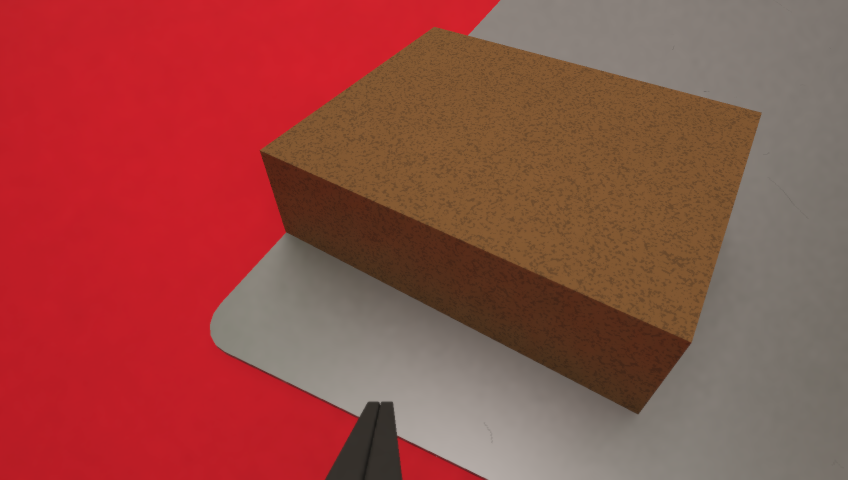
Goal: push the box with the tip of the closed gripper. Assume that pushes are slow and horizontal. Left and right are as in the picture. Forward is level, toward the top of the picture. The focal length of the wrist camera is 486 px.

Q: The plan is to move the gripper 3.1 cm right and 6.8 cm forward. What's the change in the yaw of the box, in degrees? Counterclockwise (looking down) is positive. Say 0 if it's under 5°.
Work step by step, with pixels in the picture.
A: The push goes from [381, 434] to [495, 212].
In the picture, it goes mostly up.
The center of mass is at [512, 175].
The push's line passes through the center of mass.
Pushing up, through the center of mass, slides it with almost no turn.
Answer: 0
